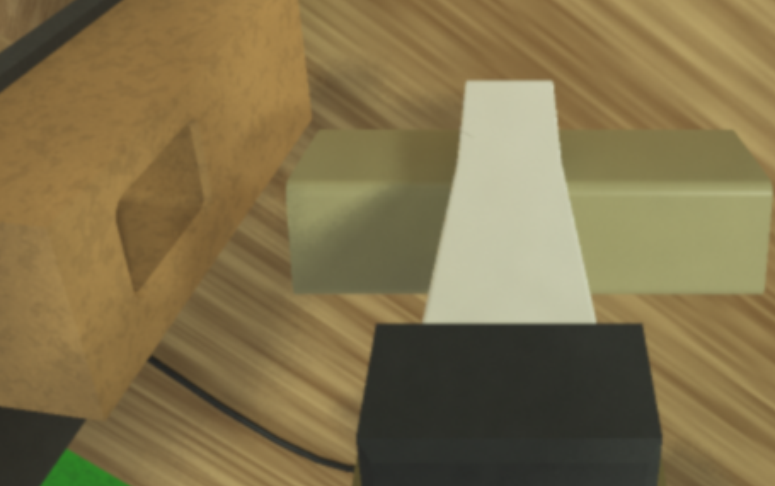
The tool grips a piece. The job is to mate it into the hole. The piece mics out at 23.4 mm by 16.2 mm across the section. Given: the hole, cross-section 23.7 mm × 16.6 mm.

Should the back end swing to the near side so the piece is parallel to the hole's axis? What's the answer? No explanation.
yes

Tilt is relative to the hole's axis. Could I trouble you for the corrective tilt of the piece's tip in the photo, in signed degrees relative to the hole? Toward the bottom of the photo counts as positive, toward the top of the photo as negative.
-6°

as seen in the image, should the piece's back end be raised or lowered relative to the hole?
it should be lowered.

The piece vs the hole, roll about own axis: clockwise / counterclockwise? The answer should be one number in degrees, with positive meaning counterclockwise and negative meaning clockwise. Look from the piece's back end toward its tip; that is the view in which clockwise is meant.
-13

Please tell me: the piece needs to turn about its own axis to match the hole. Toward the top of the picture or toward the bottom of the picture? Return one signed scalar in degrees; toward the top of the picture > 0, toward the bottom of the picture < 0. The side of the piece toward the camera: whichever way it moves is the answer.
-13

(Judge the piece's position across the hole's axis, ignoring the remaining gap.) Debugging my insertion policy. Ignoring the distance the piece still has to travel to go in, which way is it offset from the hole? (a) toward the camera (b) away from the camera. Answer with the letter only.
a

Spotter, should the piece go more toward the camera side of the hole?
No

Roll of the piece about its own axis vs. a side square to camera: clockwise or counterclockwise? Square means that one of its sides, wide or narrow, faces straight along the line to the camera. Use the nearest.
counterclockwise

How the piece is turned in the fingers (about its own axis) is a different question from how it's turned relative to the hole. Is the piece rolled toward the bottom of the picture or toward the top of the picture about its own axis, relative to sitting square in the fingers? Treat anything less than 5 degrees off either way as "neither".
up

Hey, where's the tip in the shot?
(308, 207)

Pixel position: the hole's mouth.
(168, 206)

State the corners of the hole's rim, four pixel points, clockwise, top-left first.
(194, 121), (210, 204), (140, 298), (117, 207)

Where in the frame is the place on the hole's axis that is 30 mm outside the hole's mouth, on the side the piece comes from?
(355, 226)

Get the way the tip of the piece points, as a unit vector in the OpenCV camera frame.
[-1.00, 0.00, 0.00]

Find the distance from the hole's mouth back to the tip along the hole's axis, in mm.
26 mm

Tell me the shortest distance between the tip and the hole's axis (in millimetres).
10 mm
